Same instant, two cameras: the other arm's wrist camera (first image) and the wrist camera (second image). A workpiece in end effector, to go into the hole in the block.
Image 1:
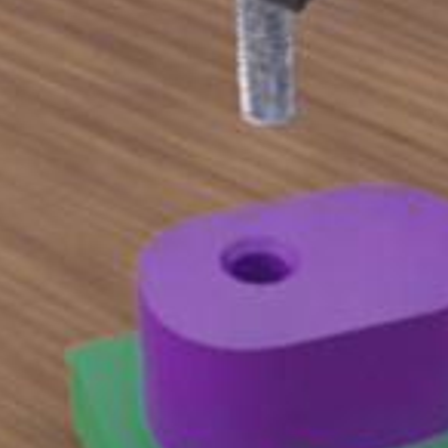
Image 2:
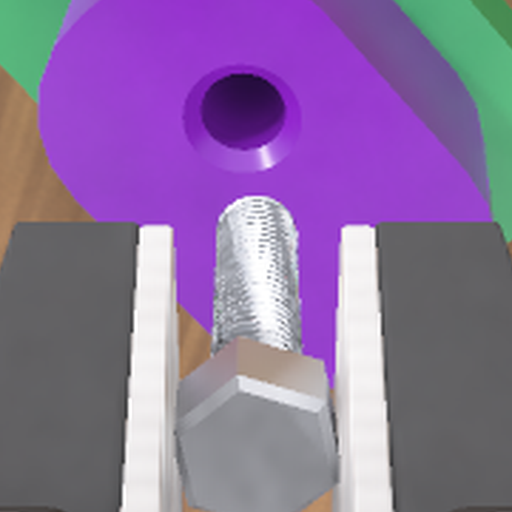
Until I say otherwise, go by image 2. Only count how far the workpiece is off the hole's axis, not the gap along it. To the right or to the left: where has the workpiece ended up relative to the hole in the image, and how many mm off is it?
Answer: To the right, 2.2 mm

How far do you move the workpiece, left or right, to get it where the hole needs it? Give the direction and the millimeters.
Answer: 2.2 mm left

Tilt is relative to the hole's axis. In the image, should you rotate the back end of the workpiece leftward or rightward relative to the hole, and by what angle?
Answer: Leftward, 3°

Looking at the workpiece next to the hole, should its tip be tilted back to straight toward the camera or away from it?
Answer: Its tip should be tilted back toward the camera.

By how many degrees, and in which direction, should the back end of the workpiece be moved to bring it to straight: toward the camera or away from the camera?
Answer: 5°, away from the camera

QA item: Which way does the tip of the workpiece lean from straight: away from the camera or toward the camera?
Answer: The tip leans 5° away from the camera.
